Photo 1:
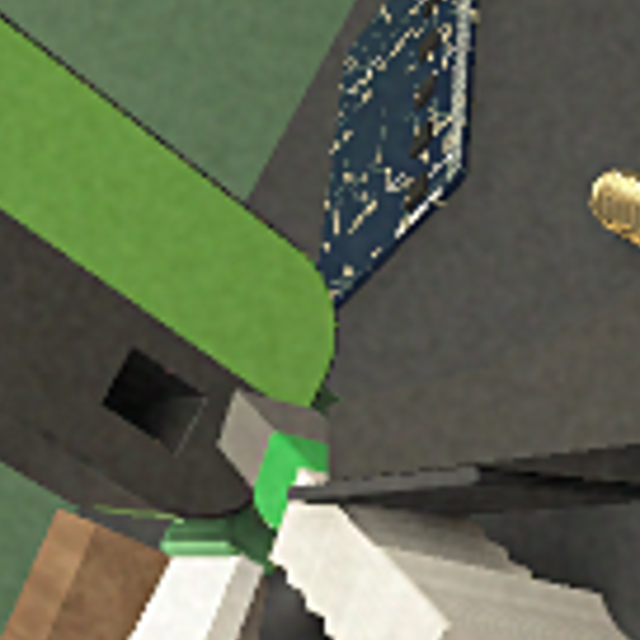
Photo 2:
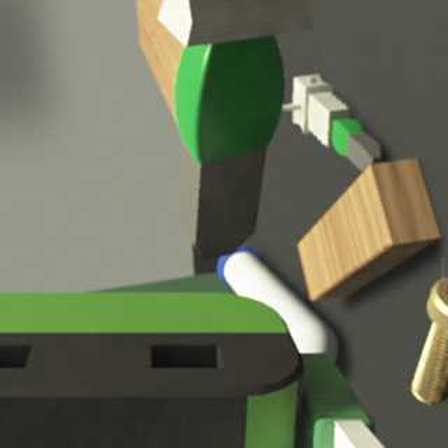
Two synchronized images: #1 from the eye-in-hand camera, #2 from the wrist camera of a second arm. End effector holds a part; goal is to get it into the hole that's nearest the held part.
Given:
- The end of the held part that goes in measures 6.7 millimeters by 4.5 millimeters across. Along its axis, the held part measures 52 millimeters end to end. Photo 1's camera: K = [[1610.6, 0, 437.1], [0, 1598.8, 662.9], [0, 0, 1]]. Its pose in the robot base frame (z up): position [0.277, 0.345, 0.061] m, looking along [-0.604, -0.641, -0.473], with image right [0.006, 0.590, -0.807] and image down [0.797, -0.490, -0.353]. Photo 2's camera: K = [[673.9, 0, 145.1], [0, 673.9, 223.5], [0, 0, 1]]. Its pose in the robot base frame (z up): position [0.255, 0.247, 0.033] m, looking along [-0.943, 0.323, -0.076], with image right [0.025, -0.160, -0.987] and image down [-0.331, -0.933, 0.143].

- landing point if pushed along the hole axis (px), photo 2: [210, 354]
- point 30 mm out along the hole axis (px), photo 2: [191, 82]
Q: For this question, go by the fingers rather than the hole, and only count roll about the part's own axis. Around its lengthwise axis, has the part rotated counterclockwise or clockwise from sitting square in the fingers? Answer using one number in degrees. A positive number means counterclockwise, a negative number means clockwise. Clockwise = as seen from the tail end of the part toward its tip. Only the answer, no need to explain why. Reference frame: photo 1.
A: -9
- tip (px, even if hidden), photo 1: [254, 413]
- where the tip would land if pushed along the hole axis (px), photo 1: [184, 415]
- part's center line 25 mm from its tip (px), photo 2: [235, 23]
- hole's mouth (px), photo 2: [185, 355]
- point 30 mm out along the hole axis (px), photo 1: [345, 393]
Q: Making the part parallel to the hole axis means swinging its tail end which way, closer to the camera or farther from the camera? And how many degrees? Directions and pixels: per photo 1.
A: farther, 12°
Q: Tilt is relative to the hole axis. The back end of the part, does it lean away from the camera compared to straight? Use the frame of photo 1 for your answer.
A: No
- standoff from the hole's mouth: 12 mm
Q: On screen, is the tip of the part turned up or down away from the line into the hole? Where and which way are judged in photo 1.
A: up
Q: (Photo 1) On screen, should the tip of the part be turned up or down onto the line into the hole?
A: down
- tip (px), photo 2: [214, 250]
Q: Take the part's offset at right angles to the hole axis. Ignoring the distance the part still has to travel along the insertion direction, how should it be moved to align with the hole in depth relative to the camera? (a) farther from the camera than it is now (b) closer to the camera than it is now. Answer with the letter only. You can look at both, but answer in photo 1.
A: b
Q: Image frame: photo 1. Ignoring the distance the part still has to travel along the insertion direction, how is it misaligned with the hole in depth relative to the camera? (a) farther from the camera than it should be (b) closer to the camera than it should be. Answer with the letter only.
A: a
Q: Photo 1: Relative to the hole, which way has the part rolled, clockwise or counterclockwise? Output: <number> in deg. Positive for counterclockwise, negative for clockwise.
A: 19
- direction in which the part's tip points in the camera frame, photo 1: [-0.38, -0.43, 0.82]
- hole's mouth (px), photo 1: [155, 400]
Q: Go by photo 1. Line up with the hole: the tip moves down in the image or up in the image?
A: up
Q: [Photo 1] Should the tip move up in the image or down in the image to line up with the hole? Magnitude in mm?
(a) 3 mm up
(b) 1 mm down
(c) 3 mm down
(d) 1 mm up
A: d
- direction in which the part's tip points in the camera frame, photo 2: [-0.01, 0.79, 0.62]
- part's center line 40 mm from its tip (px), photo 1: [455, 628]
